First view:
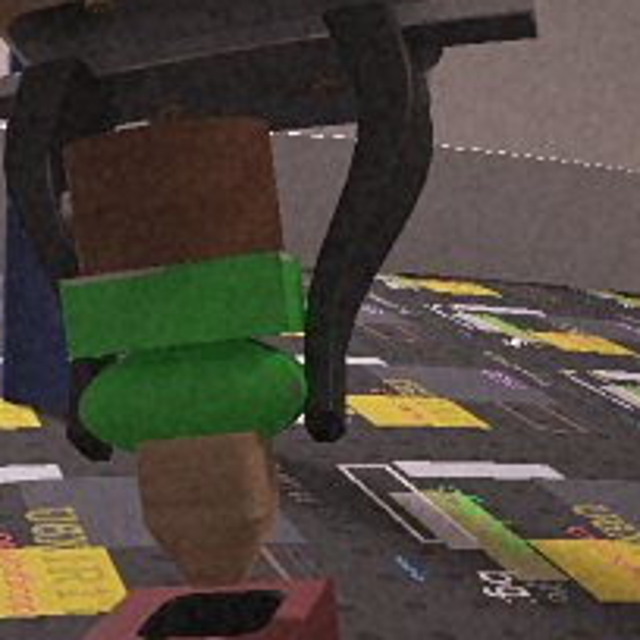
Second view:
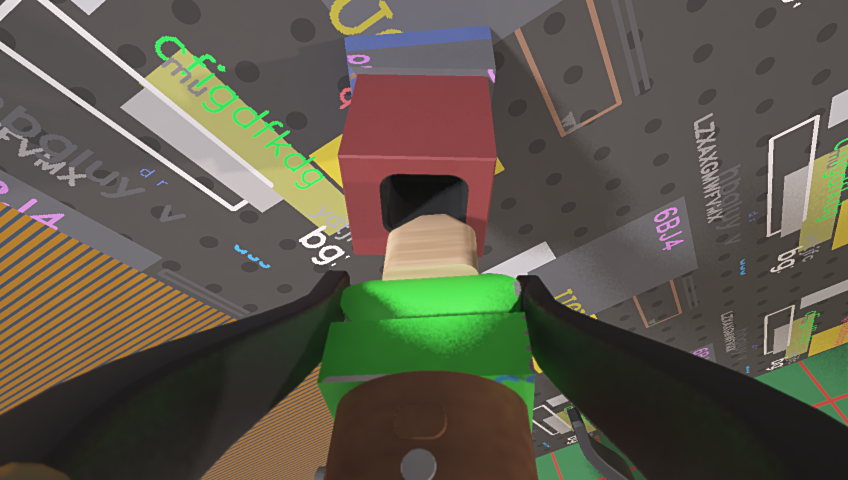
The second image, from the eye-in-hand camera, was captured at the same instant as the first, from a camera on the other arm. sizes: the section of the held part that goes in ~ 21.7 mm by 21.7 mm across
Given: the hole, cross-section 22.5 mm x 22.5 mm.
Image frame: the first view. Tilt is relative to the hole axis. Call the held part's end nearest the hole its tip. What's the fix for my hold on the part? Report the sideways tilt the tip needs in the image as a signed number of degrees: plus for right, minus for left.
2.7°
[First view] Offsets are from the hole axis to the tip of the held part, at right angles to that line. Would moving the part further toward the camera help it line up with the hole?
No
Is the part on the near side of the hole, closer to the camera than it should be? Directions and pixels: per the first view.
Yes
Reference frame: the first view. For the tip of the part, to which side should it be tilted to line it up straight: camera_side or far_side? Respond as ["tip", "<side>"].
["tip", "far_side"]
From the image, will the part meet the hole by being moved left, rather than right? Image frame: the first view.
Yes
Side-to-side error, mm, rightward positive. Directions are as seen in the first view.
2.4 mm
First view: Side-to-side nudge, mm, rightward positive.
-2.4 mm
